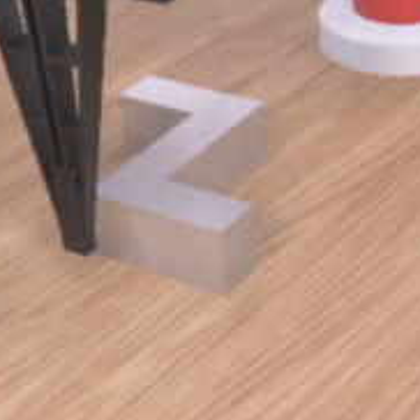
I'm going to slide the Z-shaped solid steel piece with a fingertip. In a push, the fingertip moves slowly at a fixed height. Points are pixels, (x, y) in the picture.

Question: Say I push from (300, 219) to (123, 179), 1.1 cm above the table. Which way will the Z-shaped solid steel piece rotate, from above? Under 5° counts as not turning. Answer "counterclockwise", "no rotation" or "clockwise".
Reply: clockwise
